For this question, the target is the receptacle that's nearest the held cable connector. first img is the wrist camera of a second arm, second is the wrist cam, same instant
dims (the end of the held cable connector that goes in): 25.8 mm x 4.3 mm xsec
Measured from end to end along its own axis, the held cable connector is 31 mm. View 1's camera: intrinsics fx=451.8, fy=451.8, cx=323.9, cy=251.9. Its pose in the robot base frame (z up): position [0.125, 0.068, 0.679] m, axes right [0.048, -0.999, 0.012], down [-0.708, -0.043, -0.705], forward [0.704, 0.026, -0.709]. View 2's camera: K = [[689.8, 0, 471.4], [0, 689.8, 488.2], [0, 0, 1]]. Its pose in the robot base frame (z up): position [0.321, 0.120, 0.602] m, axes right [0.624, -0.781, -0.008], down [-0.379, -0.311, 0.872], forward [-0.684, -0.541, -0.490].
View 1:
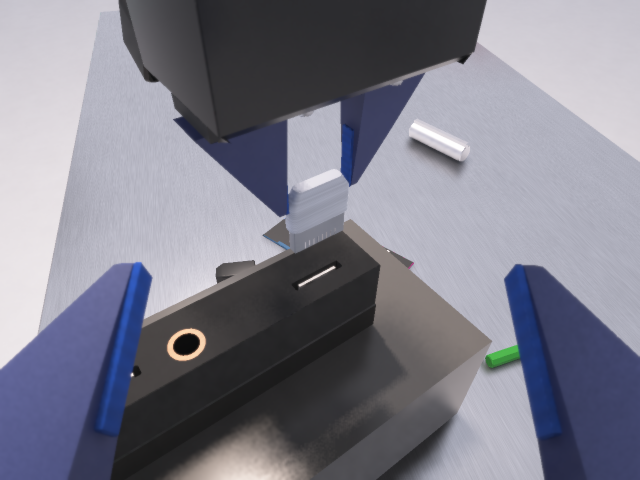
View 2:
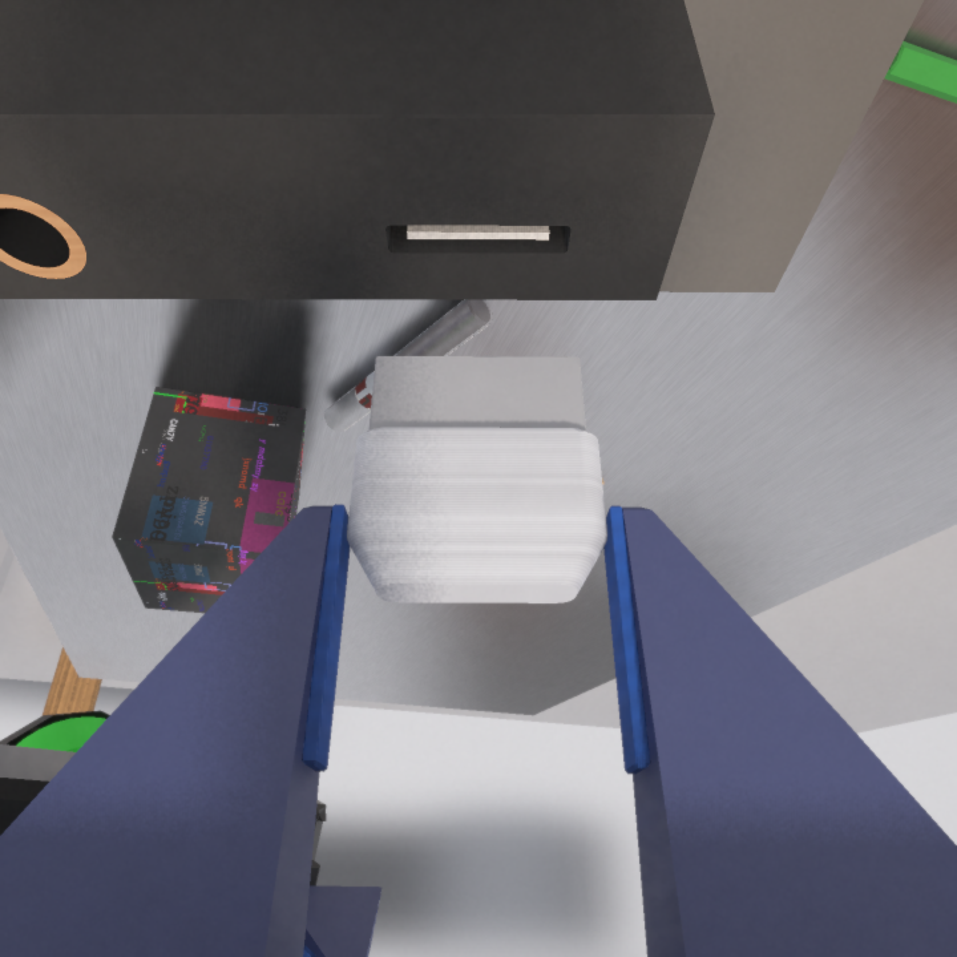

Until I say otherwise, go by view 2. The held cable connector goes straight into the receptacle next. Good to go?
Yes. It's lined up and straight, so guide it straight in.
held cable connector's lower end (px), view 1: [317, 239]
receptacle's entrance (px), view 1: [317, 274]
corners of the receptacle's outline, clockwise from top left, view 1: [290, 284], [336, 260], [342, 266], [296, 290]
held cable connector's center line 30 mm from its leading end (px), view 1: [317, 182]
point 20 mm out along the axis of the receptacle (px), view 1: [317, 244]
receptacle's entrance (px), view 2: [478, 239]
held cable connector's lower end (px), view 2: [477, 366]
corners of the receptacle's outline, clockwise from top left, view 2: [384, 225], [571, 225], [567, 253], [388, 253]
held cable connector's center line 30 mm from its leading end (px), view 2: [476, 585]
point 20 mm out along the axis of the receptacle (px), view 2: [477, 345]
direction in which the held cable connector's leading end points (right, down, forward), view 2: [0.01, -0.87, 0.49]
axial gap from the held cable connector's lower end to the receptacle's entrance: 23 mm
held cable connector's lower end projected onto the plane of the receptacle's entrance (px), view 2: [478, 239]
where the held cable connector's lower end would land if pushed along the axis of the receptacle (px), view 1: [317, 275]

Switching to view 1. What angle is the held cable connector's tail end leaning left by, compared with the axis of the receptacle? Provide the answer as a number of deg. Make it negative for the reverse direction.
0

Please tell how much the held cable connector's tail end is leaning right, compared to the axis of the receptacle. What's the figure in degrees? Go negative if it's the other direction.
0

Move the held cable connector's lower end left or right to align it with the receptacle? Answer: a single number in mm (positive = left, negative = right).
0
